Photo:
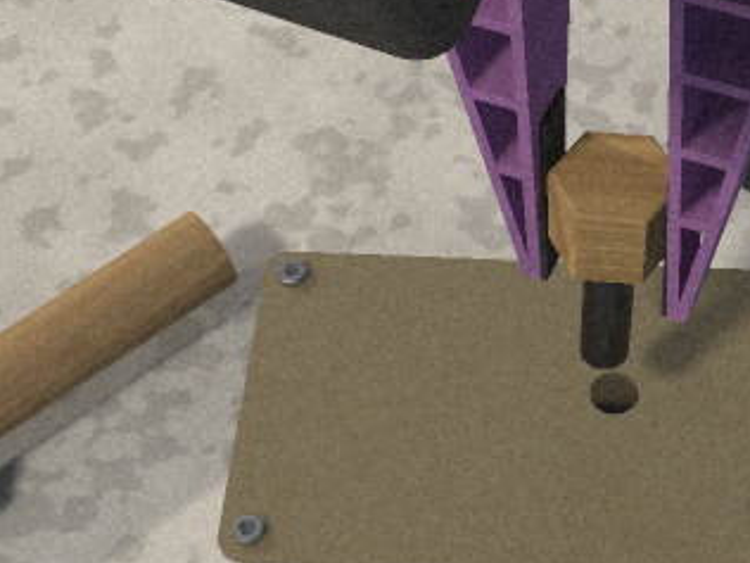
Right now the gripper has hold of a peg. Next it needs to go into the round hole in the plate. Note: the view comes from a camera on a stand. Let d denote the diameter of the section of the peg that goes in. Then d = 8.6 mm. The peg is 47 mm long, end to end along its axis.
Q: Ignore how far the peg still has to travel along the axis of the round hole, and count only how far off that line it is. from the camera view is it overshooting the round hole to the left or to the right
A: to the left

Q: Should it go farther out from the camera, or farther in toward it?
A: Farther out from the camera, 4 mm.

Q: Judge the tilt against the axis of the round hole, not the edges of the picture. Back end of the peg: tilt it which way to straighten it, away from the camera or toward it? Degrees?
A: Toward the camera, 3.6°

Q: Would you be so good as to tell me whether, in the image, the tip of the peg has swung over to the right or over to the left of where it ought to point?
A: It has swung 3.6° over to the left.
